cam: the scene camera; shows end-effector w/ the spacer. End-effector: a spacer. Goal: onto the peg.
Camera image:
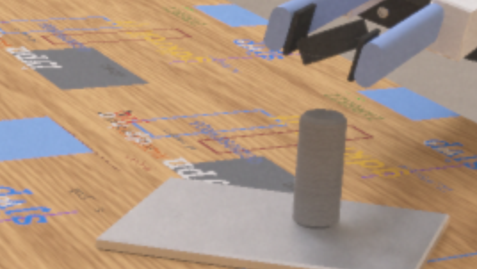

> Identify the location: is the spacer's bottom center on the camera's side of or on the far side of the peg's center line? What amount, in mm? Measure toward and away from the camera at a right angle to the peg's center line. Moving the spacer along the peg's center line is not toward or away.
Hard to tell from this view: somewhere between 3 mm to the camera's side and 8 mm to the far side. I'd look again from closer, or from another side.

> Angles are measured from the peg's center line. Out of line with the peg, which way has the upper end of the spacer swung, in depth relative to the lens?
Away from the lens

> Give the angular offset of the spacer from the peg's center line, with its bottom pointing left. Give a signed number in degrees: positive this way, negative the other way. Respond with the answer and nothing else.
-23

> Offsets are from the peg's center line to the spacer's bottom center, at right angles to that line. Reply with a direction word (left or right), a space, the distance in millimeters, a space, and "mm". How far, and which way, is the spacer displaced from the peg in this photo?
right 4 mm

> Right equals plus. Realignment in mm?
-4 mm
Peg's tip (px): (323, 114)
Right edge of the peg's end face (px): (343, 115)
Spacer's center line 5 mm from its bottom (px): (333, 41)
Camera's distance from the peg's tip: 61.7 cm
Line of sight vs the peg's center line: 74°
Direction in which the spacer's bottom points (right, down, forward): [0.32, 0.95, 0.01]
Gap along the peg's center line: 23 mm
